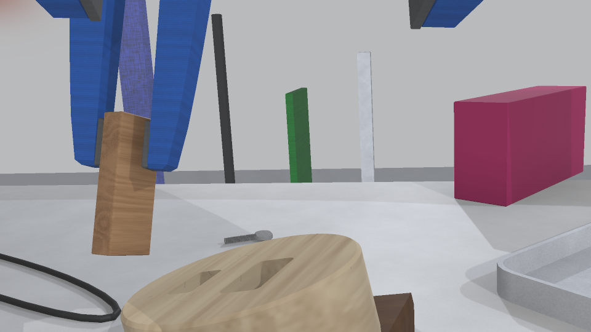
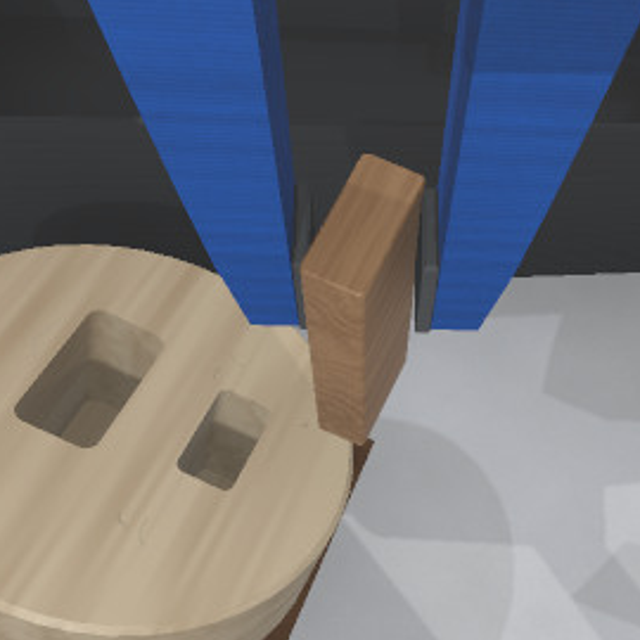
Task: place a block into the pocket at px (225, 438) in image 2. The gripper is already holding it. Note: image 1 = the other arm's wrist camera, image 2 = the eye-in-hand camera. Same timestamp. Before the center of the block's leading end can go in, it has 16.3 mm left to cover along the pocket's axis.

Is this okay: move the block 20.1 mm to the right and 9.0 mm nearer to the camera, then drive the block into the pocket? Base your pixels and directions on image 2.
No. That move goes the wrong way. Tilt the block's tail end 12.4° to the right and 17.6° further from the camera, pivoting on its tip. Twist it 3.5° anticlockwise, as seen from its tail end. Shift the block 20.1 mm to the left and 9.0 mm nearer to the camera. Then slide it straight in.
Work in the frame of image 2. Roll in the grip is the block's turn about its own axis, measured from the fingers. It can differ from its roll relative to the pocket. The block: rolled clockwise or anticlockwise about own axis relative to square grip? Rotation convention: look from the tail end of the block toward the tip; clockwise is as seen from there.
Clockwise
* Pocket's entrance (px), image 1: (195, 281)
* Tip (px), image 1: (121, 254)
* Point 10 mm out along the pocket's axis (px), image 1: (187, 255)
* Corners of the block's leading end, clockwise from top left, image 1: (89, 253), (131, 253), (150, 255), (109, 255)
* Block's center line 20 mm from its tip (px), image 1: (126, 197)
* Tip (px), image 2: (363, 391)
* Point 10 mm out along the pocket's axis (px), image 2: (235, 406)
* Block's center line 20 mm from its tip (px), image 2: (363, 336)
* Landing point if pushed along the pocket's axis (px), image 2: (338, 442)
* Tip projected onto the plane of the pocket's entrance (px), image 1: (134, 298)
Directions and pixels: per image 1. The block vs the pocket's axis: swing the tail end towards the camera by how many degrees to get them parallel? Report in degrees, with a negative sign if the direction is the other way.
7.0
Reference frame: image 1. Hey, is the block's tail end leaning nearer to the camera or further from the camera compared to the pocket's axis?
Further
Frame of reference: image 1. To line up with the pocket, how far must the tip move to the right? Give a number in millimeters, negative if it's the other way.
21.5
